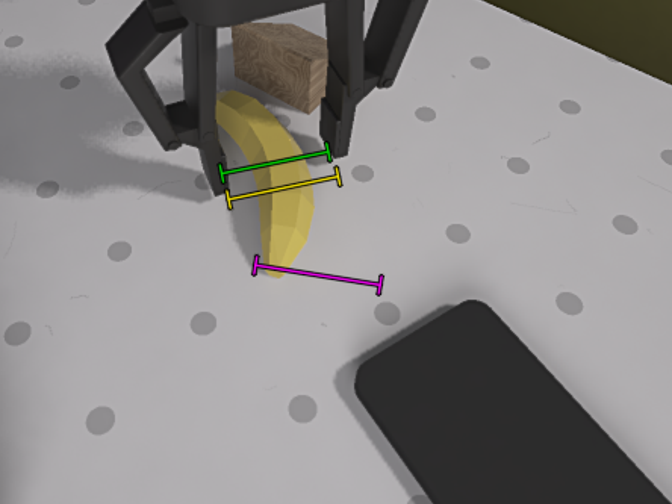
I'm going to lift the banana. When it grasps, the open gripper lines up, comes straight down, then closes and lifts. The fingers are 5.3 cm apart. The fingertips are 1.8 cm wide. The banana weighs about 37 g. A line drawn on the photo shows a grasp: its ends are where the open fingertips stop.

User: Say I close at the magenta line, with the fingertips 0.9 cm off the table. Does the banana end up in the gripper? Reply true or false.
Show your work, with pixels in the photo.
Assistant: Open fingertips: (255, 265) and (380, 285)
Way in: clear.
The fingers overlap it by 0.4 cm from their tips.
They only catch its edge, so the first finger pushes it aside.
Answer: false
